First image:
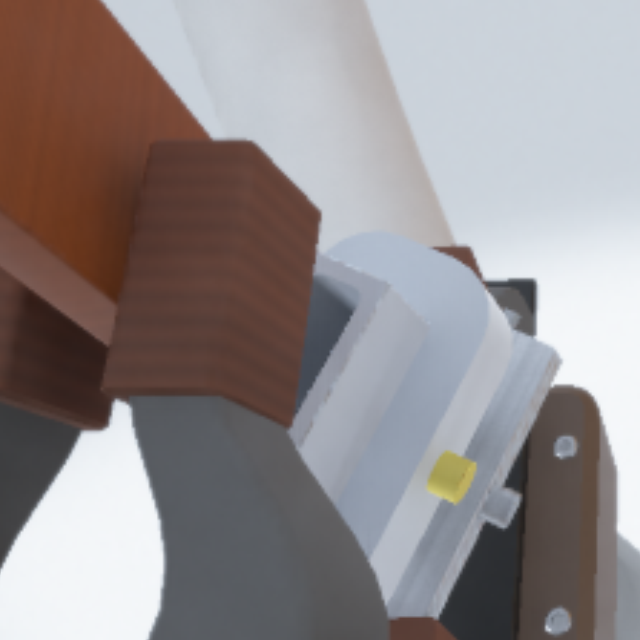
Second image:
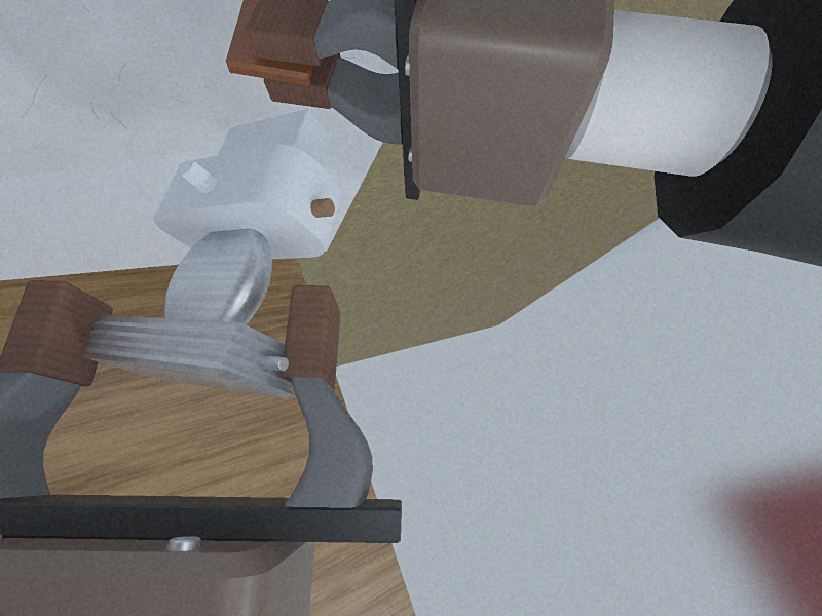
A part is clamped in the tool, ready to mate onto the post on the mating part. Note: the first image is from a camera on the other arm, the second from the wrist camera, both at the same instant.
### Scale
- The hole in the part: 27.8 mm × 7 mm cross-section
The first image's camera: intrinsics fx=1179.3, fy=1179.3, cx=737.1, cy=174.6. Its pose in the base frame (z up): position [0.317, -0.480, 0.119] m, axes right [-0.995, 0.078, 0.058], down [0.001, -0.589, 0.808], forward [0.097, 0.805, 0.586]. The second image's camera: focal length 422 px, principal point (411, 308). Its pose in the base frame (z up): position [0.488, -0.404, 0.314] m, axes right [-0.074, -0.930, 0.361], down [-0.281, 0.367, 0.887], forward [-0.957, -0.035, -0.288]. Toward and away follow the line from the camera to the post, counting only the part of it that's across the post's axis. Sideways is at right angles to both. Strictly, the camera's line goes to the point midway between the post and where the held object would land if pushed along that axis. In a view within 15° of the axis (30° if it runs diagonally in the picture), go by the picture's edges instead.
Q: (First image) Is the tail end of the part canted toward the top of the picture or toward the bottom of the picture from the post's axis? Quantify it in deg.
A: Up, 5°

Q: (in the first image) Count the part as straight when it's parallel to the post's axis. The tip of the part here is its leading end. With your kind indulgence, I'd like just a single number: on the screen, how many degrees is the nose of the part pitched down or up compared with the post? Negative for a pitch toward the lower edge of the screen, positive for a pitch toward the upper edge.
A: -5°

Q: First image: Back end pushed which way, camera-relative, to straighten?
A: Toward the camera.

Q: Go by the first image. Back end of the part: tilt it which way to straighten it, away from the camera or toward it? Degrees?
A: Toward the camera, 6°

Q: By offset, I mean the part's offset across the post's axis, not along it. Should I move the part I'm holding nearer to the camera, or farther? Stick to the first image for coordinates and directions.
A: I should move it farther.

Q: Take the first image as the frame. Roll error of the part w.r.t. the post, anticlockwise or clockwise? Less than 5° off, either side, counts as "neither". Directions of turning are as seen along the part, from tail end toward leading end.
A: Anticlockwise

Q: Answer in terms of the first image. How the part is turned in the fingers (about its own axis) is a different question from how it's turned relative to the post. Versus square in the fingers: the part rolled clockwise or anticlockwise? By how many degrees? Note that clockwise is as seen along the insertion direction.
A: Anticlockwise, 25°

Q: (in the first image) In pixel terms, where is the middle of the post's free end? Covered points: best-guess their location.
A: (192, 261)

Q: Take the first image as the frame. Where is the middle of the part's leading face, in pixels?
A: (276, 390)

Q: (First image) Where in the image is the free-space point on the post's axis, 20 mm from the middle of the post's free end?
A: (266, 335)

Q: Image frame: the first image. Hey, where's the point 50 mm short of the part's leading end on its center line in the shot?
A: (395, 454)

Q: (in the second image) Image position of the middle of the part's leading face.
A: (279, 132)

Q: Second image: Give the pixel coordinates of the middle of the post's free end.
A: (268, 75)

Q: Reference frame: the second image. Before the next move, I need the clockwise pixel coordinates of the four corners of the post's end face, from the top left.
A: (227, 64), (306, 77), (307, 86), (230, 73)

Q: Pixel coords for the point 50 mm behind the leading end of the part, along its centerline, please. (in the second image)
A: (221, 276)

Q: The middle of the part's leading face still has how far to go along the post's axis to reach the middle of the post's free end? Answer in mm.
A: 20.4 mm

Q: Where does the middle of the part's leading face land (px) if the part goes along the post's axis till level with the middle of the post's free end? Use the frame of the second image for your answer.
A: (290, 82)

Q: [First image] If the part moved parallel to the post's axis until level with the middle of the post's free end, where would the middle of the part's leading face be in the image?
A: (200, 321)
